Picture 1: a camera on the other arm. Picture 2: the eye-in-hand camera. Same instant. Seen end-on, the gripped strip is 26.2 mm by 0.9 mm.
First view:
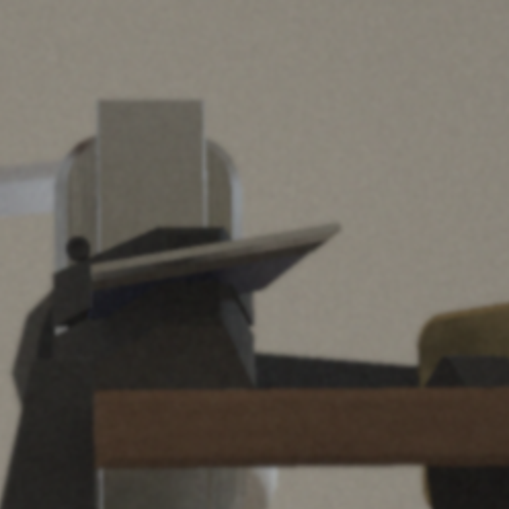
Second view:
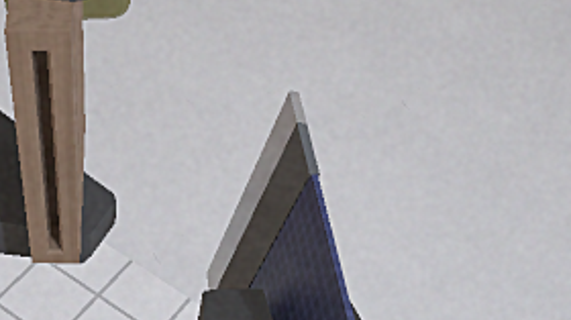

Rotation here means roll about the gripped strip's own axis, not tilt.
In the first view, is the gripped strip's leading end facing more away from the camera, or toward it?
Toward

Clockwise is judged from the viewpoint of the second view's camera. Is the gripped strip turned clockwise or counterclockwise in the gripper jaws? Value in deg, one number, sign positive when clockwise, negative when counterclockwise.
10

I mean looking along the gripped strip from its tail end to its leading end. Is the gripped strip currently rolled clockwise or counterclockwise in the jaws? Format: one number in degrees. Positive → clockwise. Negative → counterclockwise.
10
